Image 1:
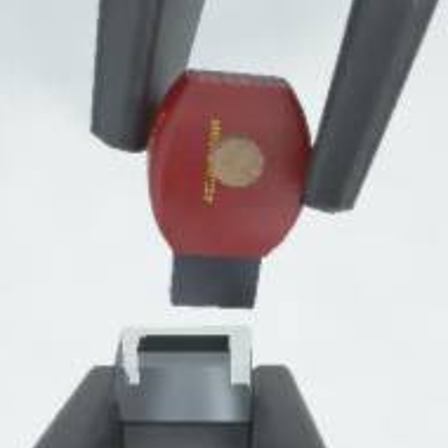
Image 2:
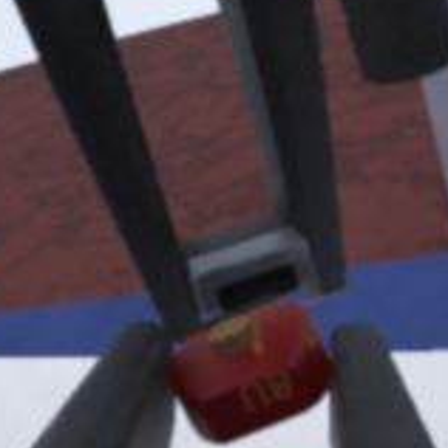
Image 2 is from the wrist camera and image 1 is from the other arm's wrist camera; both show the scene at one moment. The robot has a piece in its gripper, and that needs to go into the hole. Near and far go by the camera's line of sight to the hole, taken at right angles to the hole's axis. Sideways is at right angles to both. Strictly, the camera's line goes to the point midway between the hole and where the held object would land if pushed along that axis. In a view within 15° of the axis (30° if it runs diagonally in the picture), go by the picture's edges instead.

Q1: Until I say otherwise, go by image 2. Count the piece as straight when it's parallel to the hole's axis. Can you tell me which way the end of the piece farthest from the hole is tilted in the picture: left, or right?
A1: Left
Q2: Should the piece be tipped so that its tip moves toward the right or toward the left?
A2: Its tip should move toward the left.
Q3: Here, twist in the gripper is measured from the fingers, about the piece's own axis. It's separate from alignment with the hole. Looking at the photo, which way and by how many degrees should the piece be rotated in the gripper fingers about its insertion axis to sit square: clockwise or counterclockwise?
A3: clockwise, 22°
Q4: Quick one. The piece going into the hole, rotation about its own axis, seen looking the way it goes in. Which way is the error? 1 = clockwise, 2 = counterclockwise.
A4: 2
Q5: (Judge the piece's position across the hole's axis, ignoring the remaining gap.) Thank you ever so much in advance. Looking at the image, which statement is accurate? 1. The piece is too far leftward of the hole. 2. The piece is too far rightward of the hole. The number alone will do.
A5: 1
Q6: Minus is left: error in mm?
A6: -4.4 mm
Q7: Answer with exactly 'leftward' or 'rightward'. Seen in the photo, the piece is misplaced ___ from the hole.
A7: leftward
